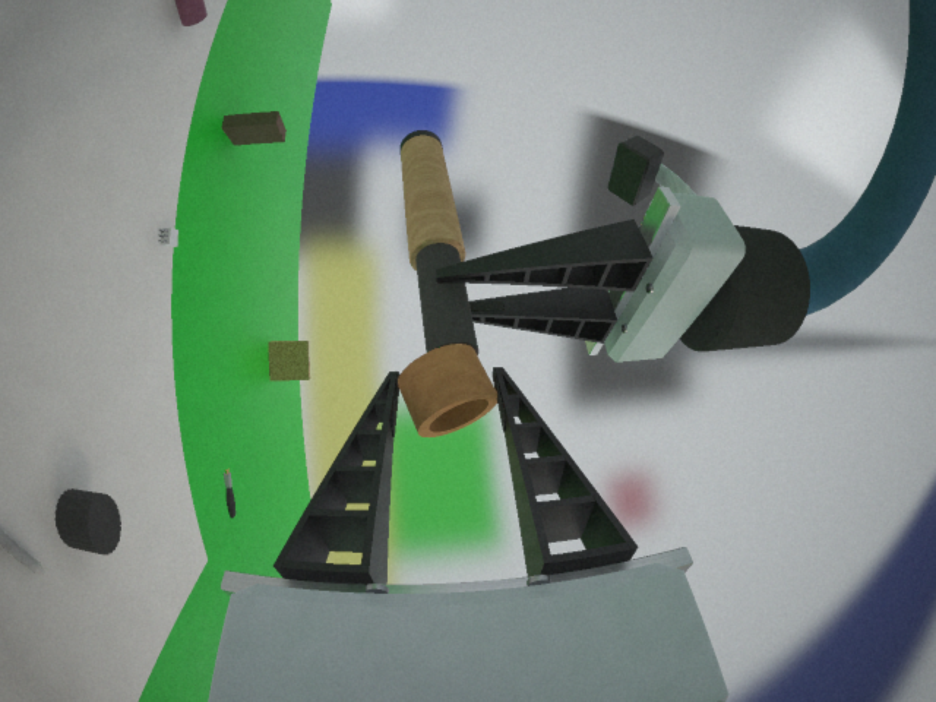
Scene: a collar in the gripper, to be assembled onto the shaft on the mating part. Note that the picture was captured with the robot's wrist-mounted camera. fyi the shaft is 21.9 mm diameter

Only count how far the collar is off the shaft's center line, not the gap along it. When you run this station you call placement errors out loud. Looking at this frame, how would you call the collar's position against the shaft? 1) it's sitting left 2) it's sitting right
1
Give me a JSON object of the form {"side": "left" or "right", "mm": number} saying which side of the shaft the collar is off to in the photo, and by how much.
{"side": "left", "mm": 7.4}
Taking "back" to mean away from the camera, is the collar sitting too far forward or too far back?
too far forward
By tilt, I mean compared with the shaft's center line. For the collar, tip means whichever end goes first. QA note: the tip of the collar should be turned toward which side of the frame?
Right
